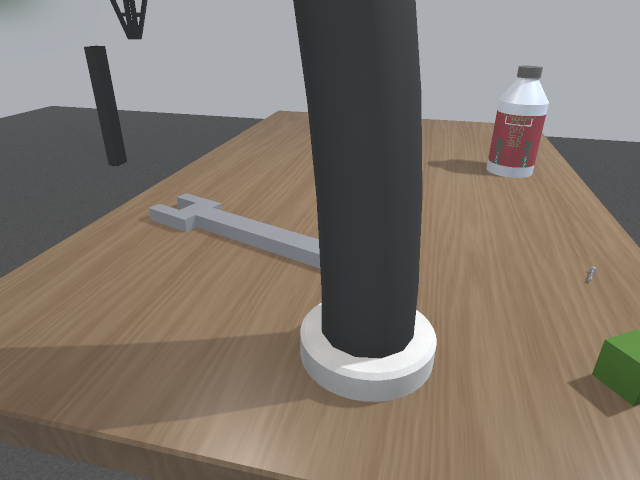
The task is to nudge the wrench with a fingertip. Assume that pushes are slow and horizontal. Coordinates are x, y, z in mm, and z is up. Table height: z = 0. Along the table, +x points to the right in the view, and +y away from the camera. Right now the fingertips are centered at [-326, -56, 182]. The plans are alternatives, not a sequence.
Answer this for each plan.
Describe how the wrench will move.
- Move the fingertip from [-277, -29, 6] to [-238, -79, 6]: It slides along with almost no turn.
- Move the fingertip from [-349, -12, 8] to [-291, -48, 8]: It slides along with almost no turn.
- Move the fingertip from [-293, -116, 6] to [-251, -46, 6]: It slides, and turns clockwise by about 20° (seen from above).
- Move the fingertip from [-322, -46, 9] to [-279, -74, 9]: It slides along with almost no turn.
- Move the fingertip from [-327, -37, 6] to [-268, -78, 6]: It slides along with almost no turn.
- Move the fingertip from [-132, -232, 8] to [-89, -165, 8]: It slides, and turns counterclockwise by about 15° (seen from above).
